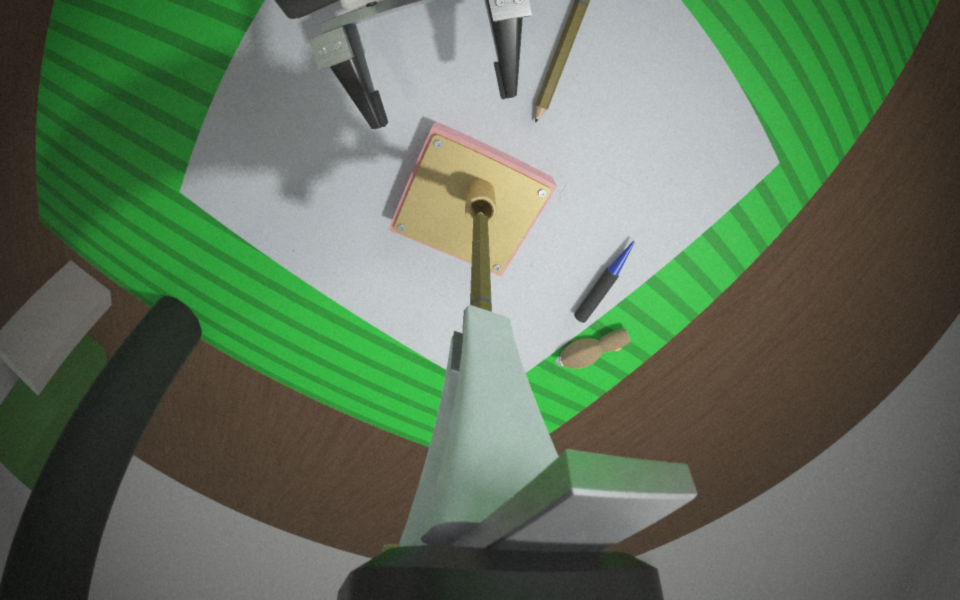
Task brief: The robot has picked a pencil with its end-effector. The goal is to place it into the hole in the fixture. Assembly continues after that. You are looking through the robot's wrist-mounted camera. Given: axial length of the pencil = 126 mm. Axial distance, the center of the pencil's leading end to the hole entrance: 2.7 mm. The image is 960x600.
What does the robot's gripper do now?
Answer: It's lined up and straight, so slide it straight in.
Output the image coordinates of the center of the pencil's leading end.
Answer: [480, 212]
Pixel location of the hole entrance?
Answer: [480, 211]
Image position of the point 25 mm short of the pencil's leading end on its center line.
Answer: [480, 230]
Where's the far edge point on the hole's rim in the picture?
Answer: [480, 221]
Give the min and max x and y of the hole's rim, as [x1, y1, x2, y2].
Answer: [469, 200, 492, 221]
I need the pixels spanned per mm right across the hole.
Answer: 1.6
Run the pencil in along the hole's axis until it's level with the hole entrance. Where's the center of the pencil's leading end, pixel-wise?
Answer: [480, 211]
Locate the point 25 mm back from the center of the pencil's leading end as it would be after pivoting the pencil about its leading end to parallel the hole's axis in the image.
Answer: [480, 230]
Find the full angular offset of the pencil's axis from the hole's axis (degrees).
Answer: 0
